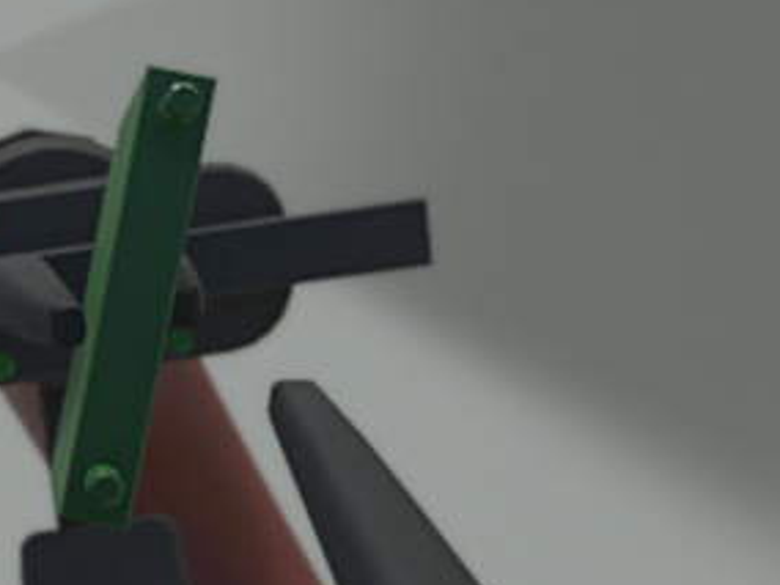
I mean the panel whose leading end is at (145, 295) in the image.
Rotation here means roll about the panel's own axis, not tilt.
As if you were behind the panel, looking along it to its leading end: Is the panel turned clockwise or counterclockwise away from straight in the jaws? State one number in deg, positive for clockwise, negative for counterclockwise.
-19.2
